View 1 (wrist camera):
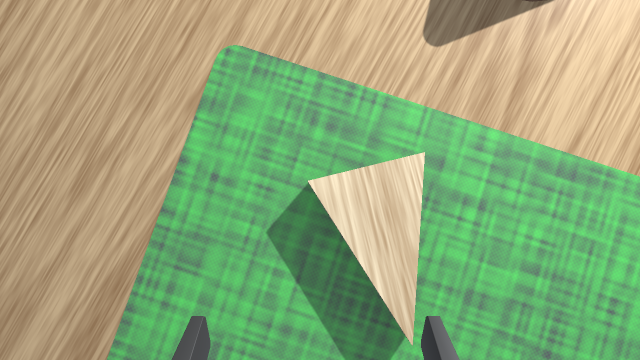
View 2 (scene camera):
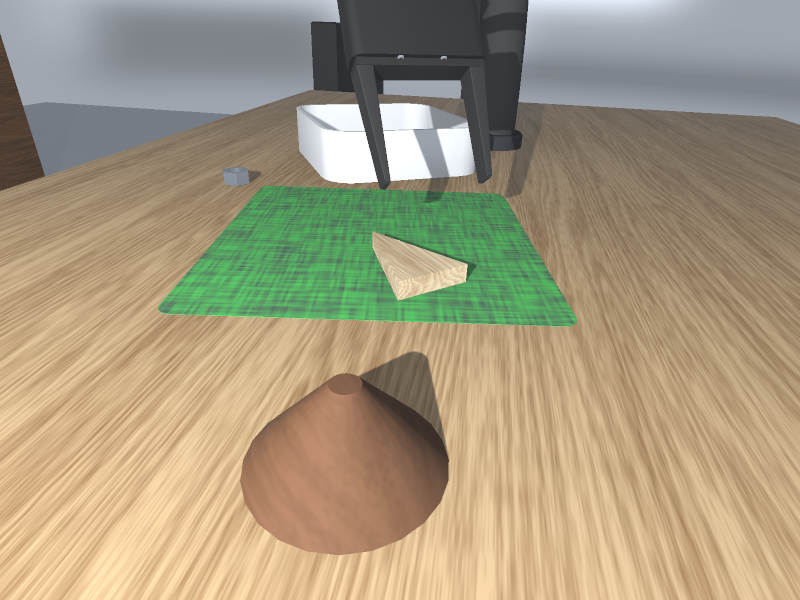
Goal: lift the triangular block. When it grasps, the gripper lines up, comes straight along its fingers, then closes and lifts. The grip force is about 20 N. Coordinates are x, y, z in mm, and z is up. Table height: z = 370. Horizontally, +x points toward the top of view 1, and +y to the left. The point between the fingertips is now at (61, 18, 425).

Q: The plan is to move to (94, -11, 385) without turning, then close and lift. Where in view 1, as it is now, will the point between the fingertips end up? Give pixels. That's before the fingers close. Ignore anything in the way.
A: (378, 230)

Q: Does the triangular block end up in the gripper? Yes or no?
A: No

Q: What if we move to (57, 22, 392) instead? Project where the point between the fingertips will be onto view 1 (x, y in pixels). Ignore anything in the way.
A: (307, 316)

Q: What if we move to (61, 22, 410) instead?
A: (305, 317)

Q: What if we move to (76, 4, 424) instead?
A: (355, 284)
